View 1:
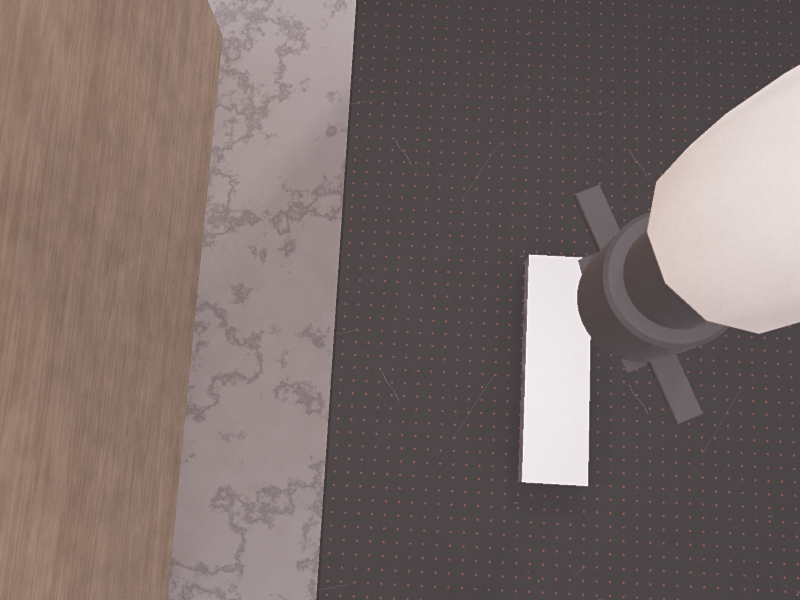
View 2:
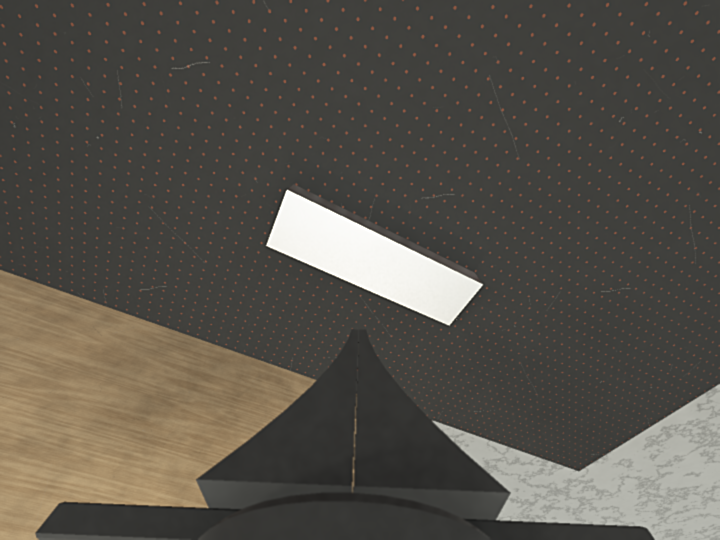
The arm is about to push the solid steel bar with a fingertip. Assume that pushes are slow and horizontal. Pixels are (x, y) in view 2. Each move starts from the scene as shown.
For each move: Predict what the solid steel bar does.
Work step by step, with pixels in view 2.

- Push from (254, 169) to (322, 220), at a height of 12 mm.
Center of mass: (377, 260)
The line of the push goes through the center of mass.
That leaves almost no lever to turn it.
Answer: It slides along with almost no turn.

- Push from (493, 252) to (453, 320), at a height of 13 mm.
Center of mass: (377, 260)
Looking along the push, its line passes 80 mm left of the center of mass.
Pushing on the left turns it clockwise.
Answer: It slides, and turns clockwise by about 25° (seen from above).
